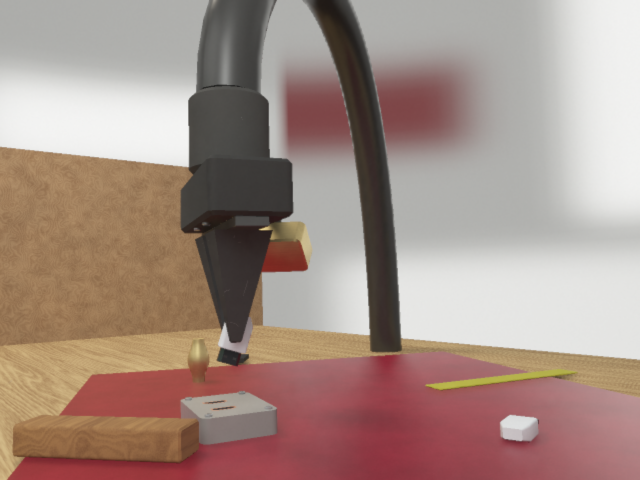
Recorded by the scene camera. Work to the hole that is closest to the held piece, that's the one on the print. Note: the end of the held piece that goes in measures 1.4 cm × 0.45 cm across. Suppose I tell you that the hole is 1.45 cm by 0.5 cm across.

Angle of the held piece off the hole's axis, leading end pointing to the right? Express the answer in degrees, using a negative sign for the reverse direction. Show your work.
Leading end at (227, 363)
10 mm back along its center line: (231, 348)
If it were straight, that would be at (227, 348)
The difference has a component of 4.9 px to the right
At about 1.57 px/mm, that's 4.9 / 1.57 = 3.1 mm
Its top leans asin(3.1 / 10) = 18° that way, so its leading end points to the left
Answer: -18
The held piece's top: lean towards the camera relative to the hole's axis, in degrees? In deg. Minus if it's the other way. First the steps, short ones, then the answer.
If it were straight, the held piece would be seen about 82° from end-on
It's seen about 88° from end-on
Its top leans 88 - 82 = 6° further from the camera, so its leading end points nearer to the camera
Answer: -6
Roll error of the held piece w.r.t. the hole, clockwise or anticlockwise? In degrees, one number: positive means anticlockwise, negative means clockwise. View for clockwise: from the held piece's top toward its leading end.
-4
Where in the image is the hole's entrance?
(223, 408)
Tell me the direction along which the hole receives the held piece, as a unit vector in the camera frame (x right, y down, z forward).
[0.03, 1.00, -0.07]
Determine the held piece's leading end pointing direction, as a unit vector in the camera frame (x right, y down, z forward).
[-0.26, 0.94, -0.22]
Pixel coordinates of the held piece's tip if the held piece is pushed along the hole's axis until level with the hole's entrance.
(227, 410)
